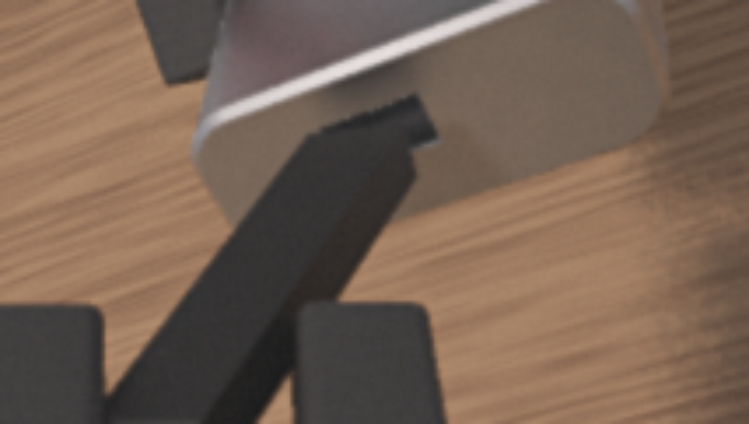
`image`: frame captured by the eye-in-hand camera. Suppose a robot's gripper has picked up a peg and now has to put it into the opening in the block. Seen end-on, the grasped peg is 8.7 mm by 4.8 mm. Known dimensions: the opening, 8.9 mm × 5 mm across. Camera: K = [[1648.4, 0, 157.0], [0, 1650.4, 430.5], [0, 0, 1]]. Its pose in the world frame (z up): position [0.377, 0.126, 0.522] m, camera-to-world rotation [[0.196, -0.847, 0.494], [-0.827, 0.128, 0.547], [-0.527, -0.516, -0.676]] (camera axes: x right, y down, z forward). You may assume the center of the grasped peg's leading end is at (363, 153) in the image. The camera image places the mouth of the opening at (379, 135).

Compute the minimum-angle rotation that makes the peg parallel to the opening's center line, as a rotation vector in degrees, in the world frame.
[4, -11, 11]
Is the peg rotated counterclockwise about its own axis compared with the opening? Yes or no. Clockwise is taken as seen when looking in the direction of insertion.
no
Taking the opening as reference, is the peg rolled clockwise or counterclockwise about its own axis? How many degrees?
9.3 deg clockwise
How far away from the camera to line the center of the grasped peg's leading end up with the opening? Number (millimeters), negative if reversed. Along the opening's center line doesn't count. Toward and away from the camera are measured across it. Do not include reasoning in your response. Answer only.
1.9
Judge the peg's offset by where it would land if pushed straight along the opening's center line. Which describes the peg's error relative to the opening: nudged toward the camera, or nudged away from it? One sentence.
It's nudged toward the camera.
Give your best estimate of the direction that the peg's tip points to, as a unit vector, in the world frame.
[0.92, -0.05, -0.38]
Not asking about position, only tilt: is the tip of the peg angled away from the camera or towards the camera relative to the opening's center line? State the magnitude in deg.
4.1 deg away
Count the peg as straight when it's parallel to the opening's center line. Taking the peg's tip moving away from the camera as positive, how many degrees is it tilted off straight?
4.1°
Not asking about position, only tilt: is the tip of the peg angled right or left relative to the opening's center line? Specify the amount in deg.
16.0 deg right
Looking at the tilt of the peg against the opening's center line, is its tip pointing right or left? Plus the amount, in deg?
16.0 deg right
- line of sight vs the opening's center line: 34.9 deg
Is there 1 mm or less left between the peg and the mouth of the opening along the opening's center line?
no
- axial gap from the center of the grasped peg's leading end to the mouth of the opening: 5.5 mm
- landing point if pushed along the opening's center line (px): (368, 115)
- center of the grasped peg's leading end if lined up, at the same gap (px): (375, 173)
